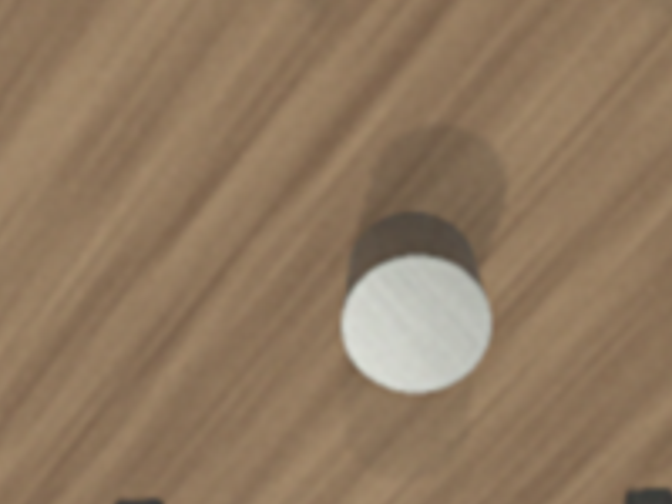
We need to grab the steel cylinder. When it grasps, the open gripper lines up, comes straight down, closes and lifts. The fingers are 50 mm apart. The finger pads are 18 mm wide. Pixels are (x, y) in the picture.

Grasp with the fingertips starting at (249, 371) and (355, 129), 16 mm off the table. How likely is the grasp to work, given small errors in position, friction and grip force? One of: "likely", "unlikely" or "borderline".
unlikely
